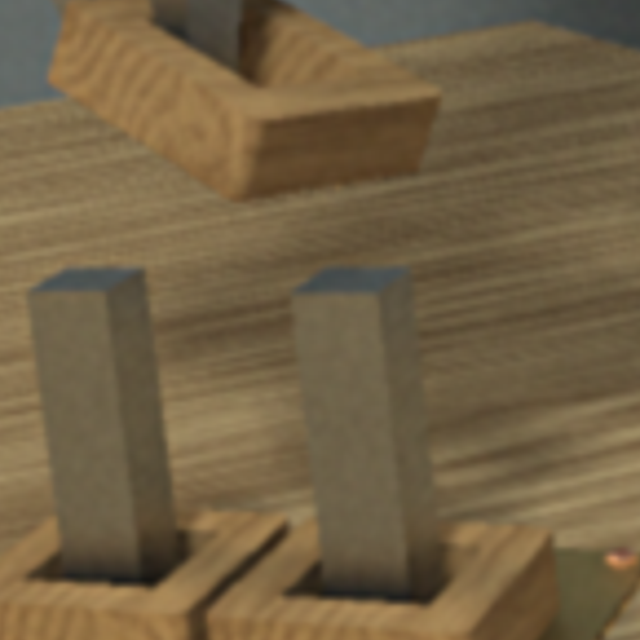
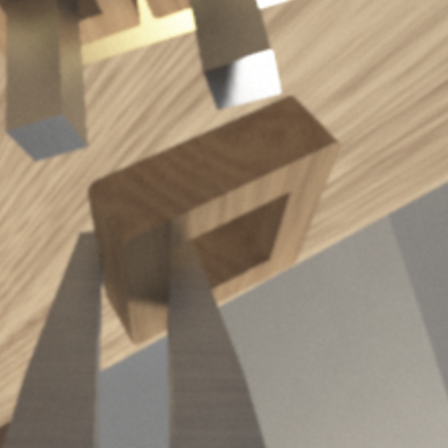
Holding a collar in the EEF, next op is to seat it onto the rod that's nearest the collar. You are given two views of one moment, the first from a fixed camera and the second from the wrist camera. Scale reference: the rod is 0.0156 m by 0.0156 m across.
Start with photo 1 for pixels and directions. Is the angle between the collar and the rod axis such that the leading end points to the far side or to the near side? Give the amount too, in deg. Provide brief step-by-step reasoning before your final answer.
If it were straight, the collar would be seen about 79° from end-on
It's seen about 69° from end-on
Its tail end leans 79 - 69 = 10° to the near side, so its leading end points to the far side
Answer: Far side, 10°
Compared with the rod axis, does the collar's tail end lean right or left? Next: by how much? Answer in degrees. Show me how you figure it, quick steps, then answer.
Leading end at x=234, y=126
10 mm back along its center line: x=249, y=72
If it were straight, that would be at x=227, y=68
The difference has a component of 21.7 px right
At about 6.0 px/mm, that's 21.7 / 6.0 = 3.6 mm
Its tail end leans asin(3.6 / 10) = 21° that way, so its leading end points left
Answer: Right, 21°
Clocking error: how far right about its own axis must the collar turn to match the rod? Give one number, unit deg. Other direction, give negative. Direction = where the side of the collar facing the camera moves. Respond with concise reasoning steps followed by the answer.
Across its leading end, its midline runs from x=141, y=68 to x=333, y=188
Matched to the rod, that would run from x=114, y=75 to x=358, y=179
So it's rolled about 19° left
Answer: 19
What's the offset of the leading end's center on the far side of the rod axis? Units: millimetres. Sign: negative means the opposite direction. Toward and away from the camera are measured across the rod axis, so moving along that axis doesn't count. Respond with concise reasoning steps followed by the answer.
Photo 1: leading end at x=234, y=126, rod at x=350, y=280
Photo 2: leading end at x=190, y=205, rod at x=242, y=82
Let g be the gap along the axis, d the offset away from photo 1's camera, and s the offset to the right in photo 1
s ≈ -16.5 mm
In photo 1 it looks 27.6 mm out along the axis: 0.97 g + 0.26 d + 0.01 s = 27.6
In photo 2 it looks 23.3 mm out along the axis: 0.79 g - 0.55 d - 0.28 s = 23.3
Solving: g = 27.2 mm, d = 5.2 mm
Answer: 5.2
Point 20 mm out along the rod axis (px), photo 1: x=337, y=164
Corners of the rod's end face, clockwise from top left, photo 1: x=289, y=292, x=325, y=267, x=410, y=267, x=377, y=293
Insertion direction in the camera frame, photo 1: [0.12, 0.98, 0.18]
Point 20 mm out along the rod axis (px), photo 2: x=258, y=153
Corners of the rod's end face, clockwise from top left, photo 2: x=202, y=71, x=271, y=50, x=280, y=92, x=217, y=110
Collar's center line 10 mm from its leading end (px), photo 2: x=214, y=238
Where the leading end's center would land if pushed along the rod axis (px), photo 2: x=175, y=108
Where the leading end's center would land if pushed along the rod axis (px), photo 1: x=252, y=283
